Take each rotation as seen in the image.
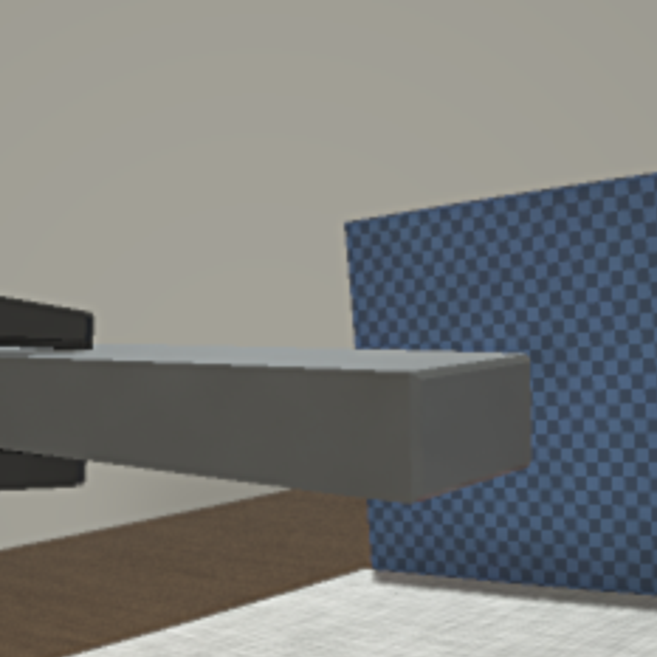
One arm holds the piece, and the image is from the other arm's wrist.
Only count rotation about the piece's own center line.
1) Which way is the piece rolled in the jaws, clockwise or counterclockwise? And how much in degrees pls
counterclockwise, 8 deg

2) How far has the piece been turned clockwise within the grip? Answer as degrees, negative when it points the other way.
-8
